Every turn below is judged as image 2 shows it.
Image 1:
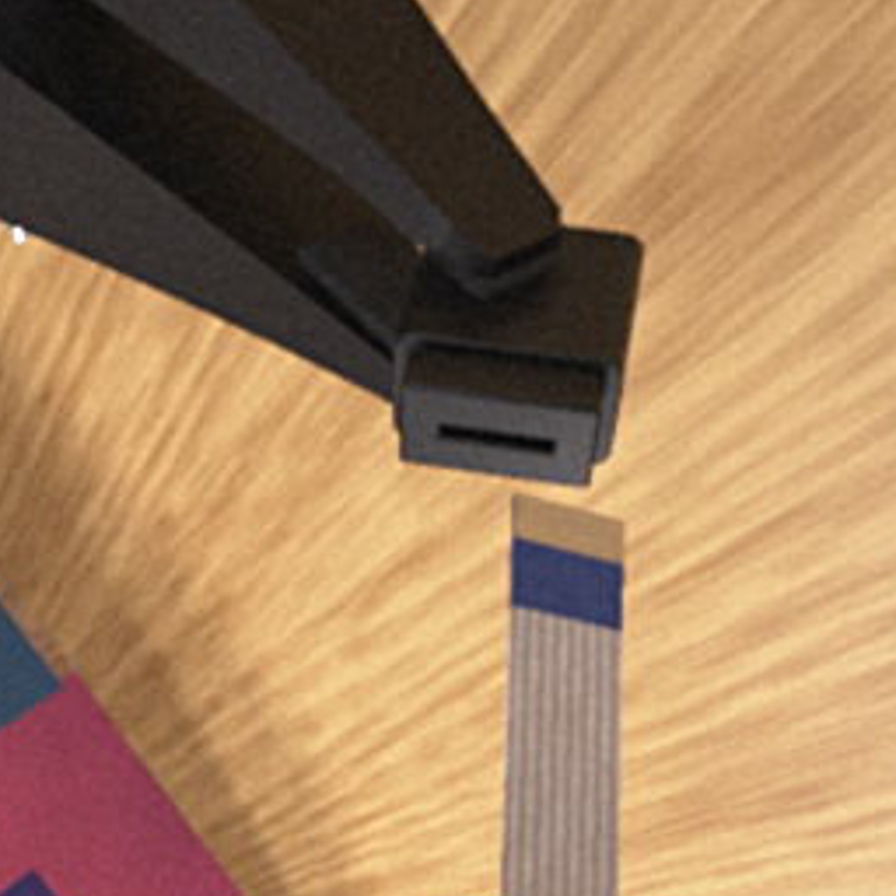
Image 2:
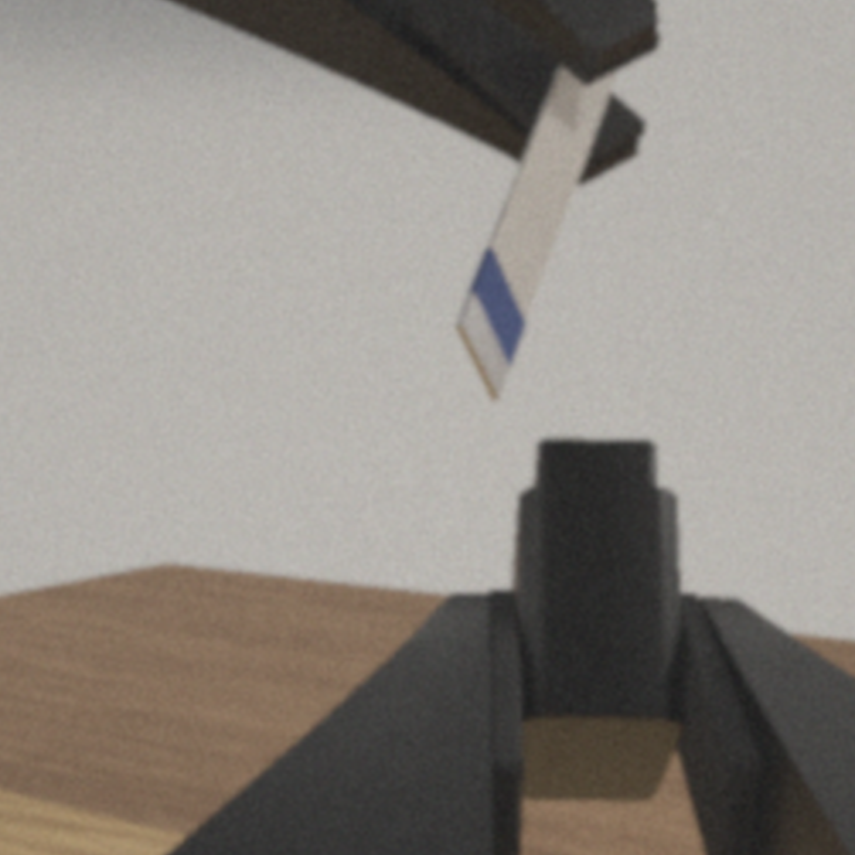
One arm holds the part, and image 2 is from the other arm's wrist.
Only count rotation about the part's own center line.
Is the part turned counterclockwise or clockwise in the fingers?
counterclockwise
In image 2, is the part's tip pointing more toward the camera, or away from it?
toward
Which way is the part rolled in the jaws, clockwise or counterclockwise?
counterclockwise
